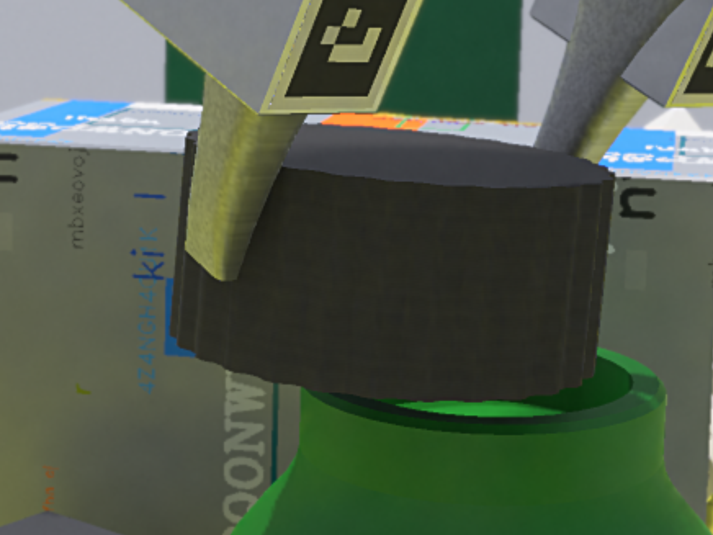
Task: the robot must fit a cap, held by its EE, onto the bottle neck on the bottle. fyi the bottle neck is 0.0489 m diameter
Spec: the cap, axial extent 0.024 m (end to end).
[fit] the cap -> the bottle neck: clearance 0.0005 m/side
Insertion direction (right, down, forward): [-0.03, 0.99, 0.12]

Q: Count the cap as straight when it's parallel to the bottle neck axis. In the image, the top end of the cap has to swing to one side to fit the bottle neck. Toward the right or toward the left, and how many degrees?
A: Toward the left, 4°
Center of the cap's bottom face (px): (383, 344)

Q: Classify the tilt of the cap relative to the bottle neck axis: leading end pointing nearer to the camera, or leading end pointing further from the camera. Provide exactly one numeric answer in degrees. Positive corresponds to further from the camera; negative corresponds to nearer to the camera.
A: -1

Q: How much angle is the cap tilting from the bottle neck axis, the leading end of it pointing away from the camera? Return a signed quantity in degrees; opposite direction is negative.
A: -1
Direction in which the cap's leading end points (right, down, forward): [-0.10, 0.99, 0.10]

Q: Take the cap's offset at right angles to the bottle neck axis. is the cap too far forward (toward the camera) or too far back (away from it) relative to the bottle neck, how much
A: too far forward, 15 mm

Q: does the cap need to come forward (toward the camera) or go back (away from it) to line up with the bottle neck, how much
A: back, 15 mm
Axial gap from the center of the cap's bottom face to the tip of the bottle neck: 7 mm
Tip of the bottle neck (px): (483, 373)
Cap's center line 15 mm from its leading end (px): (394, 227)
